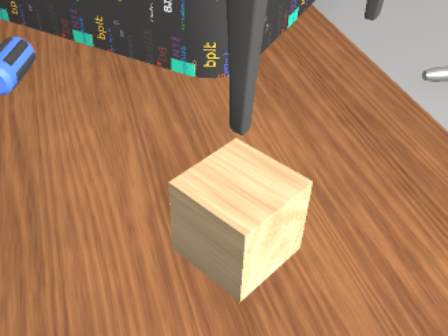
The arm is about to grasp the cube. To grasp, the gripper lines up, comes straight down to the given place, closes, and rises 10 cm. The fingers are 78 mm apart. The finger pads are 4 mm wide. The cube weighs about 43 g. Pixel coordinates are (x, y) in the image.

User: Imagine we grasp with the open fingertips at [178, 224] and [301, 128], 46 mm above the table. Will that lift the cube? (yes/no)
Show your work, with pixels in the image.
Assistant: Way in: clear.
Between the pads: nothing. They close 5 mm short of it.
Answer: no
